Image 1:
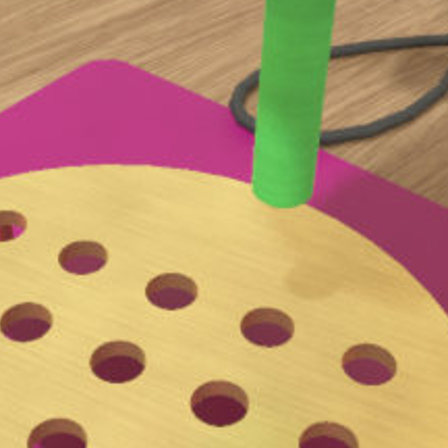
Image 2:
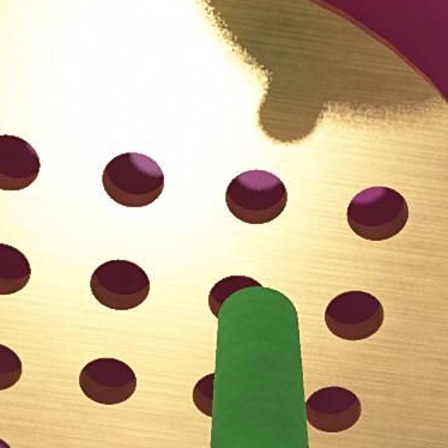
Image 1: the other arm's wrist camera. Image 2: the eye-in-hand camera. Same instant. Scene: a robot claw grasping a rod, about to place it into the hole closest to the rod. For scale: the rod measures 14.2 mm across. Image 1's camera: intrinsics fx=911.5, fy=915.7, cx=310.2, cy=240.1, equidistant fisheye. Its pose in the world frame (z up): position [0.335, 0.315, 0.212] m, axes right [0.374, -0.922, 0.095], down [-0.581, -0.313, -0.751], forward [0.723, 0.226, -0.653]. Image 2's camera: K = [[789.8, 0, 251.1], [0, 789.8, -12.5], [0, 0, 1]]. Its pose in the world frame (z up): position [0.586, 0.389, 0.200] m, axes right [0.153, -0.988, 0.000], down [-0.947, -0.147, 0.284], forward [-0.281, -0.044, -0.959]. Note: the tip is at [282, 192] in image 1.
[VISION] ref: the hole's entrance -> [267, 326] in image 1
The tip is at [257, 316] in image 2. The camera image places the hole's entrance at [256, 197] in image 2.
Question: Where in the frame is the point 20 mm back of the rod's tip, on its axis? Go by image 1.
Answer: [288, 120]
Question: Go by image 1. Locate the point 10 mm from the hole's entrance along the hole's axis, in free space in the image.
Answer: [269, 299]
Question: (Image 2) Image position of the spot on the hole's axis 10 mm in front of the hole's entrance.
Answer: [256, 221]
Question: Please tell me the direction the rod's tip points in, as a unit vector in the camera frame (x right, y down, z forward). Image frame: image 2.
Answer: [0.00, -0.28, 0.96]
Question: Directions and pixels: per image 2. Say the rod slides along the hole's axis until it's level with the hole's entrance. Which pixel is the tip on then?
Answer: [256, 188]
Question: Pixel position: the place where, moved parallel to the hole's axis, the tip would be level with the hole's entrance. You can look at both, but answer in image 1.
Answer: [269, 321]
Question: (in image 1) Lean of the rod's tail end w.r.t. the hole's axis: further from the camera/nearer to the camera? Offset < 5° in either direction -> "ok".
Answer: ok
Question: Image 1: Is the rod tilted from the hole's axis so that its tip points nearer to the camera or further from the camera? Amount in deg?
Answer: 0°
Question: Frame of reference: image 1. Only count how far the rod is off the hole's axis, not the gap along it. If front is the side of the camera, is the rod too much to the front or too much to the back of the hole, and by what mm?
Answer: Too much to the back, 2 mm.
